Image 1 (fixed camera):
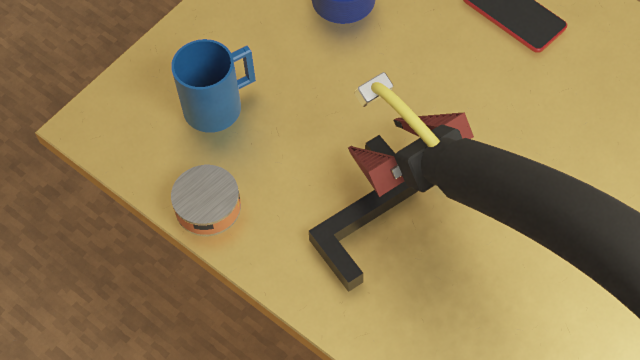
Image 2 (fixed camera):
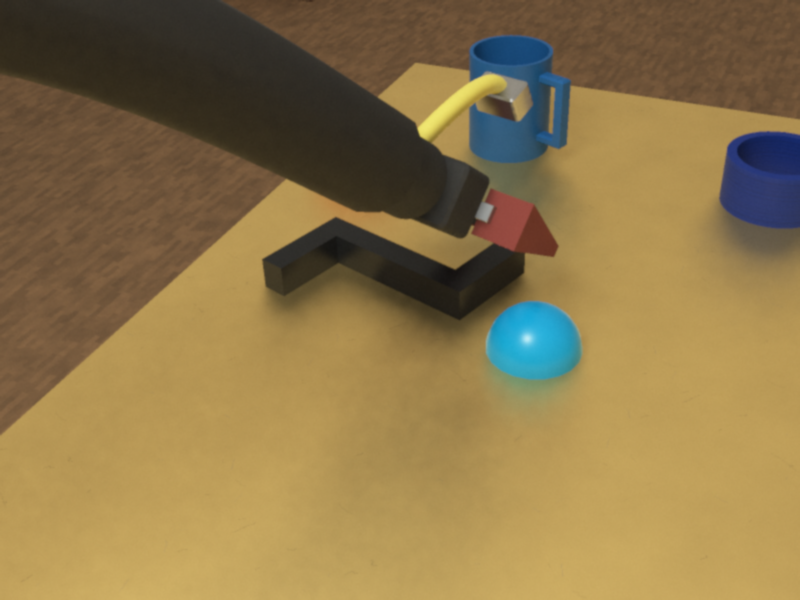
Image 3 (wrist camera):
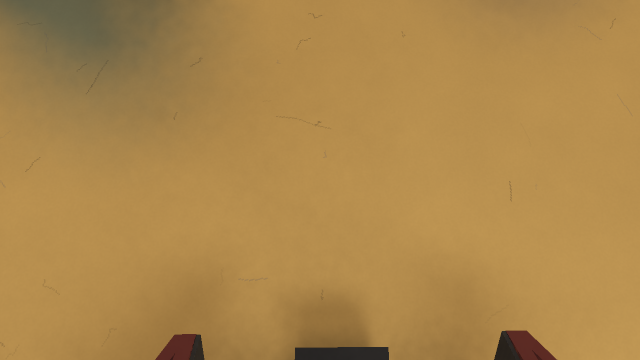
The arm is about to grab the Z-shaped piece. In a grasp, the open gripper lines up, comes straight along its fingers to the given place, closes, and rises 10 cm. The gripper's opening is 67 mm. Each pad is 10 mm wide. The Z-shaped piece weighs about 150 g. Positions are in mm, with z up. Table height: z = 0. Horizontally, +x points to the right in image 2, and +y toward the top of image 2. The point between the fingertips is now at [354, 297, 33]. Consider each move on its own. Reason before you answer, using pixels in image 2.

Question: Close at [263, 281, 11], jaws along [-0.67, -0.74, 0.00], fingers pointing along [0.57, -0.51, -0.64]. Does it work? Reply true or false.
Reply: Open fingertips: [377, 289] and [432, 254]
Their height above the table: 11 mm
Way in: clear.
The fingers overlap it by 31 mm from their tips.
Width at the pads: 22 mm
Once gripped, the pads press on it head-on.
Weight: about 150 g
Center of mass: [394, 266]
The pads can hold that.
Answer: true

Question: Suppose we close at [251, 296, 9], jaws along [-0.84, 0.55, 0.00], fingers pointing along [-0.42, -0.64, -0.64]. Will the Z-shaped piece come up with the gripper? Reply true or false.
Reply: Open fingertips: [358, 253] and [425, 276]
Their height above the table: 9 mm
Way in: a finger hits the Z-shaped piece at [359, 230].
Answer: false

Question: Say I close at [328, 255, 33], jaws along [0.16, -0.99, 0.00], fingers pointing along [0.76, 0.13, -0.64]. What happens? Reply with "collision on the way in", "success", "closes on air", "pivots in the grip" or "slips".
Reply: Open fingertips: [478, 242] and [497, 288]
Their height above the table: 33 mm
Way in: clear.
Between the pads: nothing. They close 3 mm to the side of it.
Answer: closes on air

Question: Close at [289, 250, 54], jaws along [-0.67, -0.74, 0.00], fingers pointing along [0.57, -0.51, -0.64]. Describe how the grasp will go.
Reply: Open fingertips: [408, 265] and [465, 229]
Their height above the table: 54 mm
Way in: clear.
Between the pads: nothing. They close 30 mm to the side of it.
Answer: The fingers miss it, and close on air.
